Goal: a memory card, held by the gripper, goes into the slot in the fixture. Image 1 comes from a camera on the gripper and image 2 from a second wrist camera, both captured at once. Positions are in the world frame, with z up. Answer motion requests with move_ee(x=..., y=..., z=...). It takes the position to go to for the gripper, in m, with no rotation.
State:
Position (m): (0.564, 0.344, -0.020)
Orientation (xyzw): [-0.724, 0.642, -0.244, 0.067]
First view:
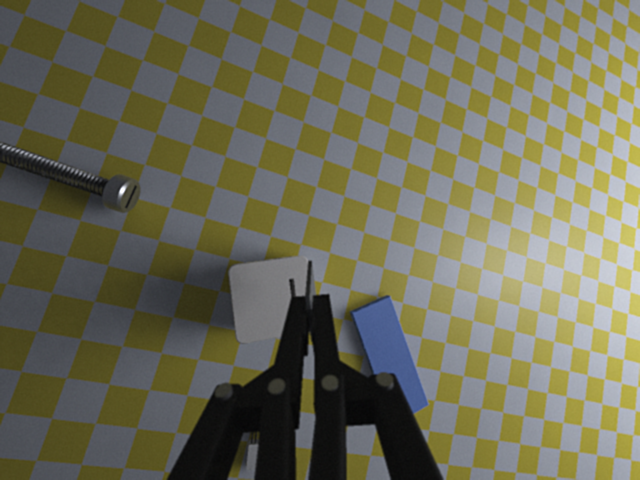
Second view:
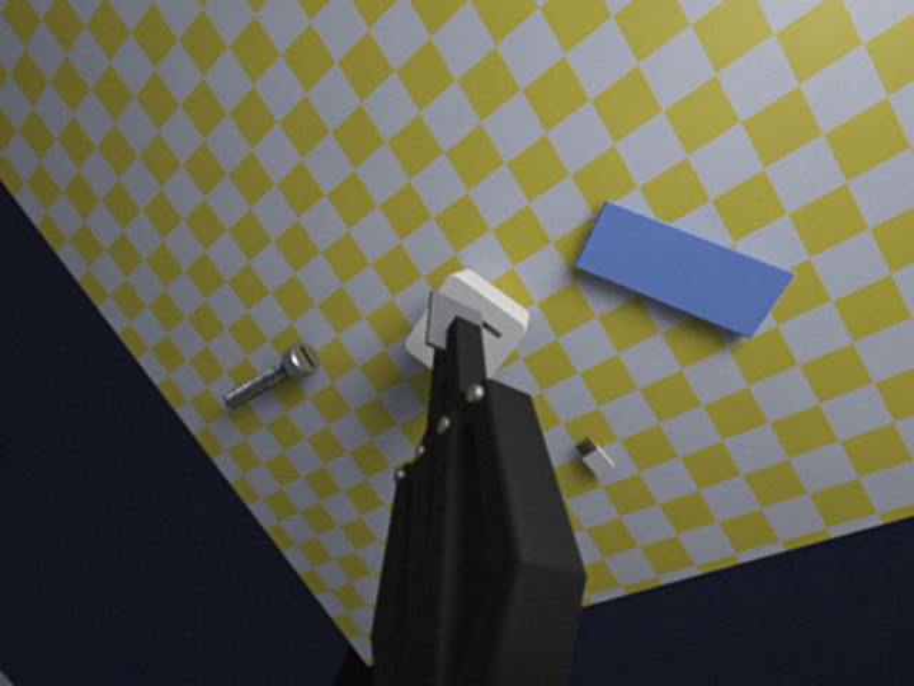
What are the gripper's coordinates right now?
(0.564, 0.344, -0.020)
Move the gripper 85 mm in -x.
move_ee(x=0.479, y=0.344, z=-0.020)
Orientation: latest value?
[-0.724, 0.642, -0.244, 0.067]
